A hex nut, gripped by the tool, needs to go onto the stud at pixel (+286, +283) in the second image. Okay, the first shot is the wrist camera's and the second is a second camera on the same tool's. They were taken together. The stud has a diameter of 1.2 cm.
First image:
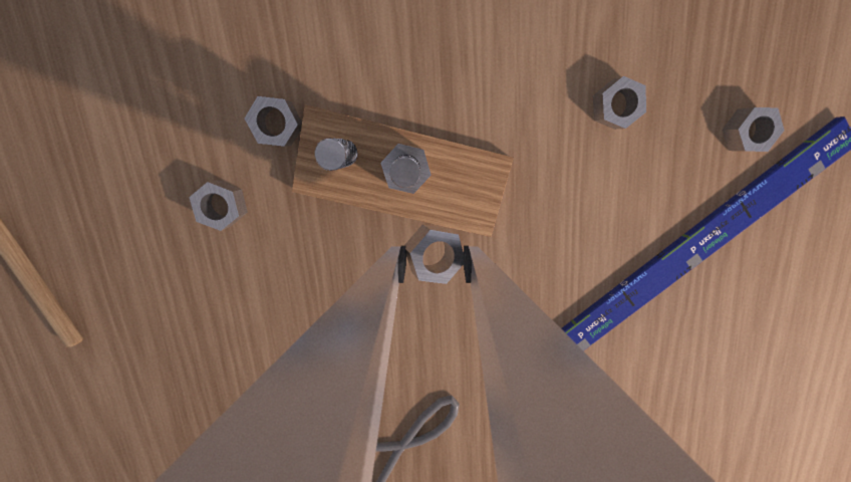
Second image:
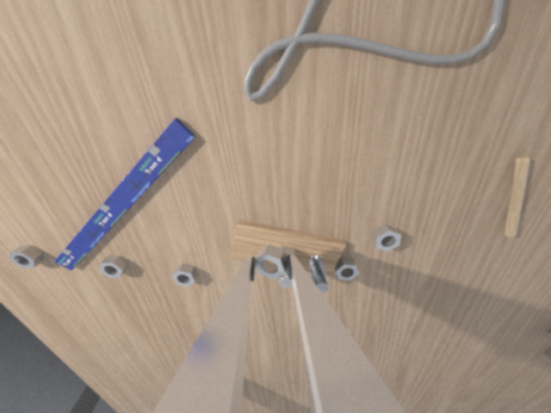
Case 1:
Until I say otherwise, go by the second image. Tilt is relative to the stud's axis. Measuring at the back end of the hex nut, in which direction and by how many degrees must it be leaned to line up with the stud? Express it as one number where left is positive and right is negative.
-16°
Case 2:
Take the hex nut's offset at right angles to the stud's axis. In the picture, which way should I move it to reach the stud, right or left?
right
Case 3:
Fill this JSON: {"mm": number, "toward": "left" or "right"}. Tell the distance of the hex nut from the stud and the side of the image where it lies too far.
{"mm": 9, "toward": "left"}
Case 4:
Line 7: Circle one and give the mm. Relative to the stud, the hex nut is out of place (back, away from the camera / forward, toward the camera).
Forward, toward the camera, 30 mm
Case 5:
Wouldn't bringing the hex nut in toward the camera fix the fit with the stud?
No
